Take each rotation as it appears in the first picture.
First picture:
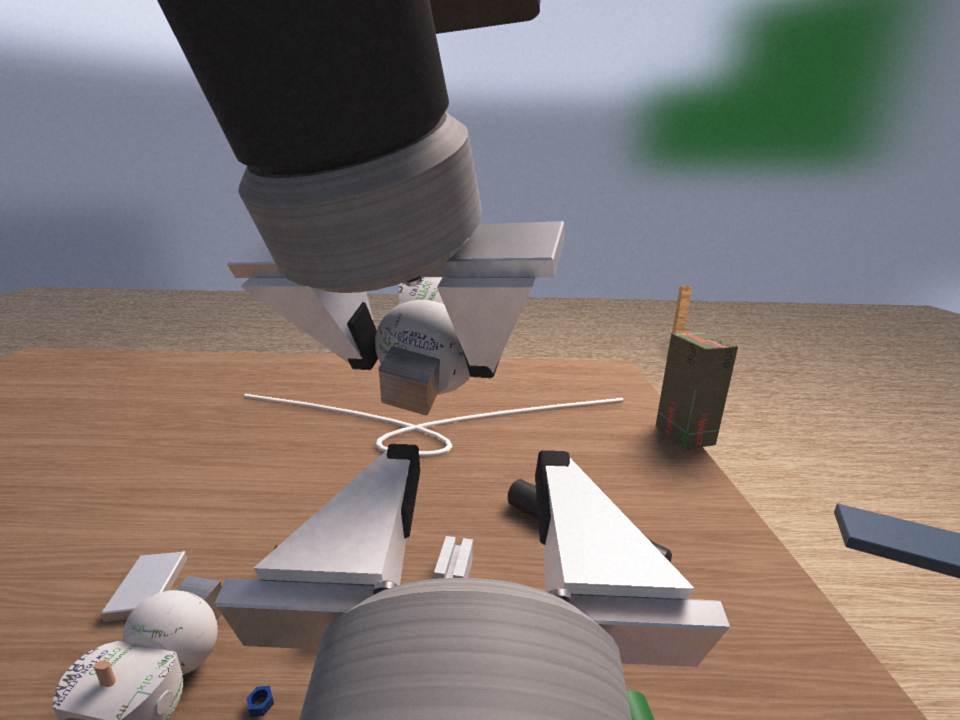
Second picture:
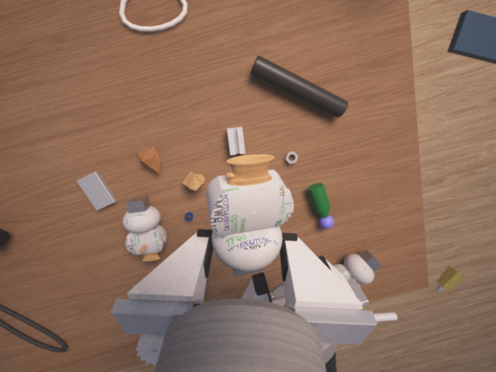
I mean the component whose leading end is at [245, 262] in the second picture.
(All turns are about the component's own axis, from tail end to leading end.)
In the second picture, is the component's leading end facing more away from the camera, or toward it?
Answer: Away

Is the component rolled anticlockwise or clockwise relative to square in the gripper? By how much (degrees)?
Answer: 16 degrees clockwise

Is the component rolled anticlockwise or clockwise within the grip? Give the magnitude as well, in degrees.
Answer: 16 degrees clockwise
